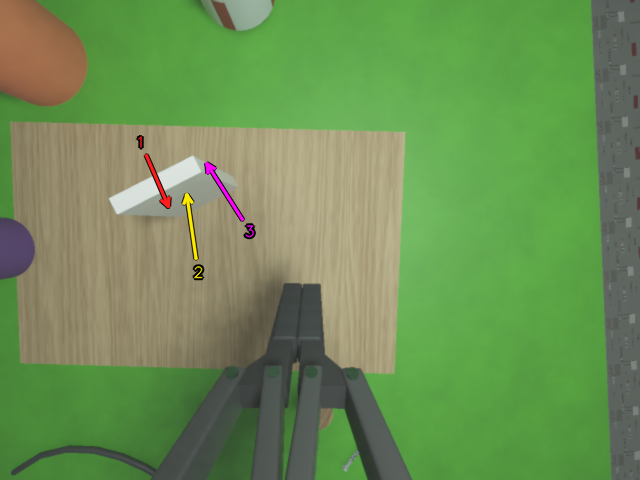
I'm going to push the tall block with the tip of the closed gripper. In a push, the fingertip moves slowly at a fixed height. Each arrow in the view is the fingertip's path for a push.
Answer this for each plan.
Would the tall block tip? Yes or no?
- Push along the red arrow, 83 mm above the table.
Yes
